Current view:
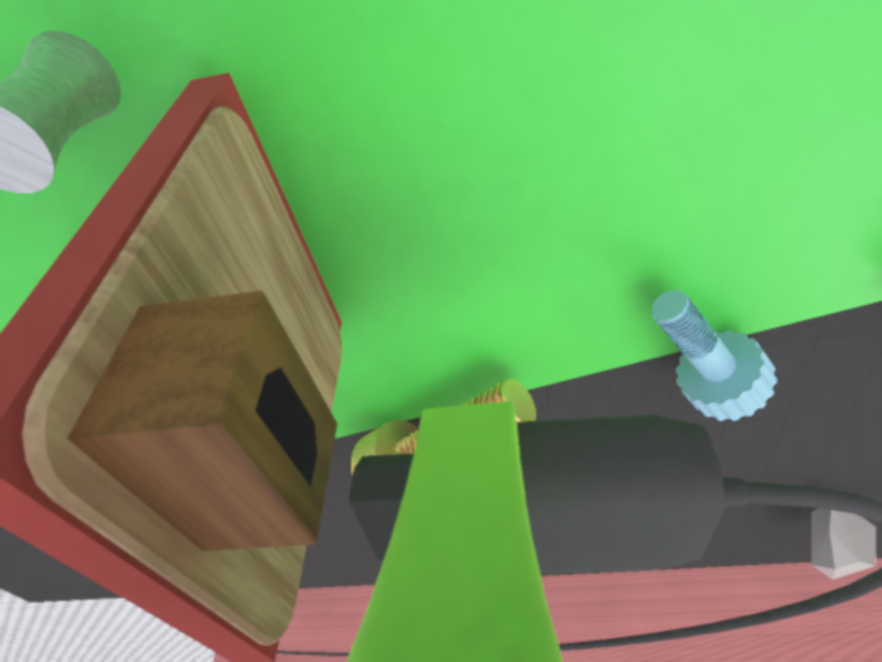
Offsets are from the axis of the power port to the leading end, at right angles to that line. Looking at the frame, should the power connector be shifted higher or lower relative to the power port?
Higher

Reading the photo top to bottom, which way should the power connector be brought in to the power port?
Toward the top

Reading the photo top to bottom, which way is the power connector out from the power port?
Toward the bottom

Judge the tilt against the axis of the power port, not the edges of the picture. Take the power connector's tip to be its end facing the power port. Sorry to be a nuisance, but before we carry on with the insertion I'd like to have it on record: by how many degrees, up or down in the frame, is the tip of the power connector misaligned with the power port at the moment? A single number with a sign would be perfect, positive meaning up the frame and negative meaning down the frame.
+2°

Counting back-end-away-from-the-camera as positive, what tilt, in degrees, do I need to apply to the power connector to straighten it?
-3 degrees

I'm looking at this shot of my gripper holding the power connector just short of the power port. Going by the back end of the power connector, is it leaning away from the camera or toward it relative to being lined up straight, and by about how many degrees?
Away from the camera, 3°

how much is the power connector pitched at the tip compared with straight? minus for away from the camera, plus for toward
+3°

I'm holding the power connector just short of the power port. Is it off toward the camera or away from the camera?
It's off away from the camera.
